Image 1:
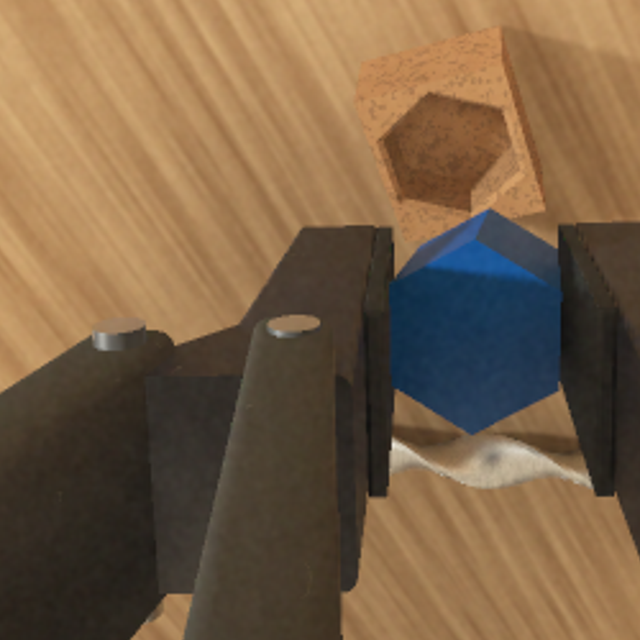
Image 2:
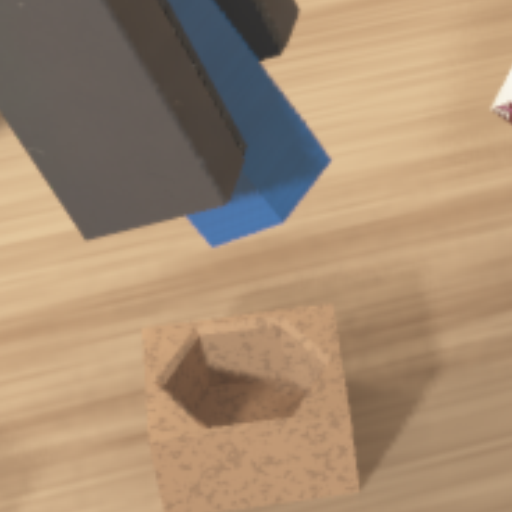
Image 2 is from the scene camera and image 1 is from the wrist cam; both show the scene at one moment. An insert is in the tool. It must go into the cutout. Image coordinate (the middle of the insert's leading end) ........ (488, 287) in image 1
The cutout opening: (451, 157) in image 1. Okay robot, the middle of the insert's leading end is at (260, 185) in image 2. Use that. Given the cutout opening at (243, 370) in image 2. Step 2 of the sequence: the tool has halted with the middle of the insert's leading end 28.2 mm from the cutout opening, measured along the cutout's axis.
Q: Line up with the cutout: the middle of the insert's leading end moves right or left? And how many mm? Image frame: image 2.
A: 6.1 mm left
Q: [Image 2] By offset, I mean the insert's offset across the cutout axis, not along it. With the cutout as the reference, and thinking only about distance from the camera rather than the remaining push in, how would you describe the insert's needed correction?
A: Closer to the camera
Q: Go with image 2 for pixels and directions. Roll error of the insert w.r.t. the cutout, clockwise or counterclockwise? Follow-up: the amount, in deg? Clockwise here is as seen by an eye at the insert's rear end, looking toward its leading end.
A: 16 degrees clockwise
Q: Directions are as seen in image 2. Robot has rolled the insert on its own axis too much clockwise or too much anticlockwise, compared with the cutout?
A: clockwise
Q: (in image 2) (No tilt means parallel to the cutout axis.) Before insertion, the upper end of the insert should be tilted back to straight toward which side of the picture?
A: Right
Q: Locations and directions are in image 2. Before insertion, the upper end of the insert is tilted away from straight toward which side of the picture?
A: Left
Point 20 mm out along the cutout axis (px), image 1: (449, 226)
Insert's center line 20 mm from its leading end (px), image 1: (479, 315)
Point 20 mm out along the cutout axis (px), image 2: (224, 258)
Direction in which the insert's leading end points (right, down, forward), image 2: [0.45, 0.62, 0.65]
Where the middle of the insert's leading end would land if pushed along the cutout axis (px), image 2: (284, 346)
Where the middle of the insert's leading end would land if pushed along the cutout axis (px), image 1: (486, 183)
